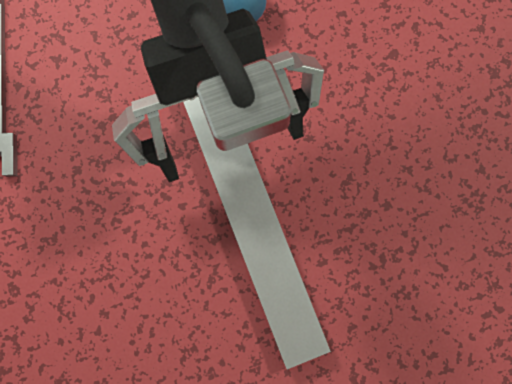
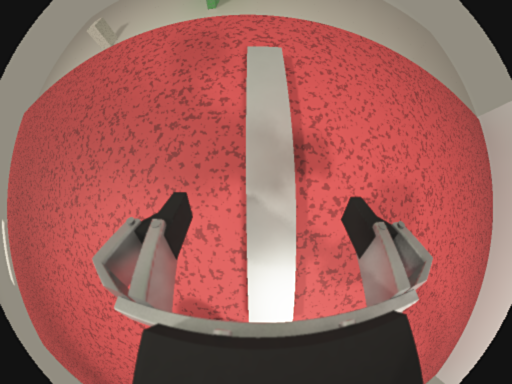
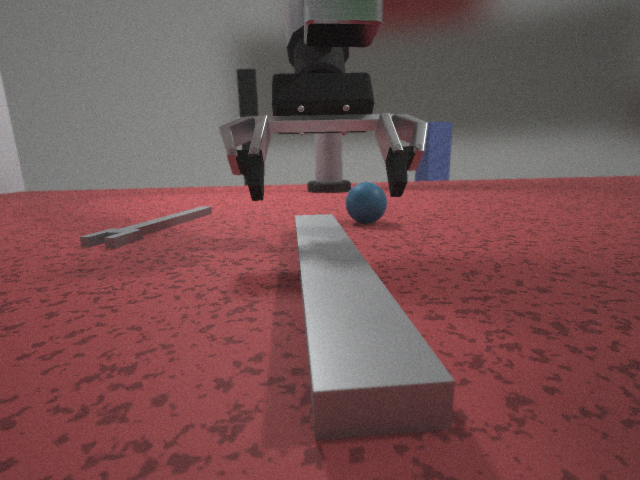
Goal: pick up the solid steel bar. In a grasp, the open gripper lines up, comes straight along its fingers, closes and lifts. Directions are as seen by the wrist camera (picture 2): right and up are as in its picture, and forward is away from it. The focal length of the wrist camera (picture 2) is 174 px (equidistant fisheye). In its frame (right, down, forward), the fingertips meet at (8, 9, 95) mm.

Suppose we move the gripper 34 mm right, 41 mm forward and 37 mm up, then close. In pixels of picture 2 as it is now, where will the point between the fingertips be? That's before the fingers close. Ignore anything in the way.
(308, 157)

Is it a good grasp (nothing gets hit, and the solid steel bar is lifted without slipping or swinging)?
No.
